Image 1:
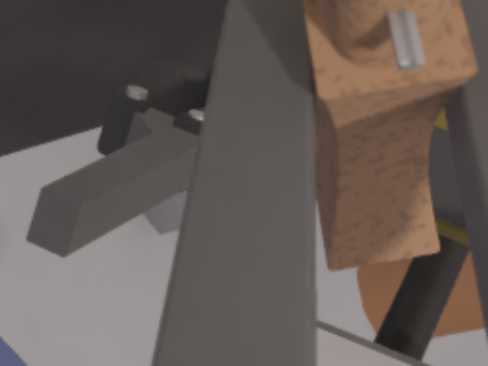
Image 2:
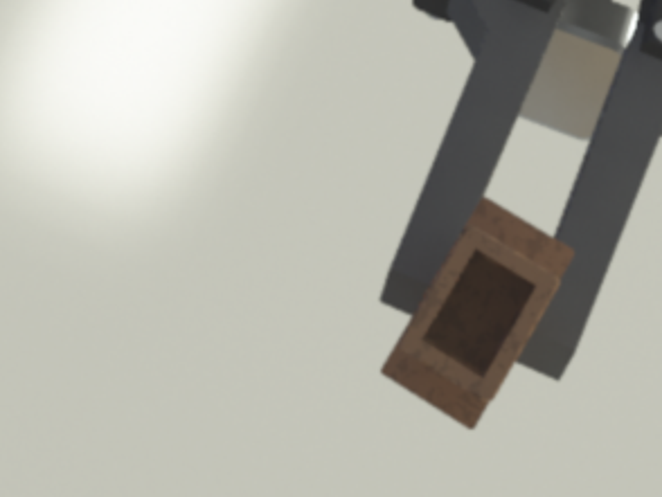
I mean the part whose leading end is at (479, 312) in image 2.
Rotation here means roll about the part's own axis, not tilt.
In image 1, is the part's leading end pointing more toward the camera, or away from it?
Away
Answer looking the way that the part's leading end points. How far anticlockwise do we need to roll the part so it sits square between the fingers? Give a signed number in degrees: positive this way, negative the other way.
-8
